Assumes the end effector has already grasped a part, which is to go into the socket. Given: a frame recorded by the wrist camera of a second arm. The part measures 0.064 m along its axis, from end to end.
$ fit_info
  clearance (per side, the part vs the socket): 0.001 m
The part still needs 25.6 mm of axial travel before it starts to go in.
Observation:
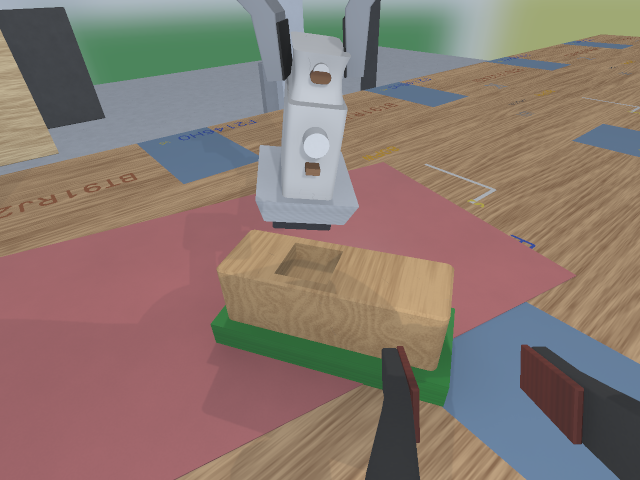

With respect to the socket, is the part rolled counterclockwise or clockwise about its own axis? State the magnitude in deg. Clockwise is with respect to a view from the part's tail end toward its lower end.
counterclockwise, 25 degrees
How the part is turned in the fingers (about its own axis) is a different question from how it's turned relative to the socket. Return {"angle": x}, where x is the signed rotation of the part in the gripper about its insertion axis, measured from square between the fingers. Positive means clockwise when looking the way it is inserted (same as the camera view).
{"angle": -12}
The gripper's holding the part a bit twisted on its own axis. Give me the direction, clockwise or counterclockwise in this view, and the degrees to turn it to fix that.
Clockwise, 12°
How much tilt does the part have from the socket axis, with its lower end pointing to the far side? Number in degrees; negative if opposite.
3
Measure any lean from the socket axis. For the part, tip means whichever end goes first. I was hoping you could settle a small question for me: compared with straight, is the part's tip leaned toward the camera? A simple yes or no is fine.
No
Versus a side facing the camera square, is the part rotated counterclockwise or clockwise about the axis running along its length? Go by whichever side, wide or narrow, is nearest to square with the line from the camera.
counterclockwise
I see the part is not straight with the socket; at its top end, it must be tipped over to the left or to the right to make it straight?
It must be tipped to the left.
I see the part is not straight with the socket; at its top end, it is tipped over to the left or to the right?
It is tipped to the right.
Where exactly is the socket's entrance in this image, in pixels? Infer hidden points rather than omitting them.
[310, 261]
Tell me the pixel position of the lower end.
[300, 214]
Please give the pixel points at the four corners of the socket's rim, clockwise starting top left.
[295, 242], [343, 251], [326, 284], [274, 273]
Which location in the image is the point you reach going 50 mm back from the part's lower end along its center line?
[313, 90]
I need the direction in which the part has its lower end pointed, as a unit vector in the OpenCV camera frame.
[-0.13, 0.77, 0.63]
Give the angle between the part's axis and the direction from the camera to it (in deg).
56 degrees
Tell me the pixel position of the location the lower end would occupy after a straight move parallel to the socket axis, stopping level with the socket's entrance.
[303, 261]
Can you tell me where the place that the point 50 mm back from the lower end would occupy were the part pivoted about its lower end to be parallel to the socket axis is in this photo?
[290, 87]
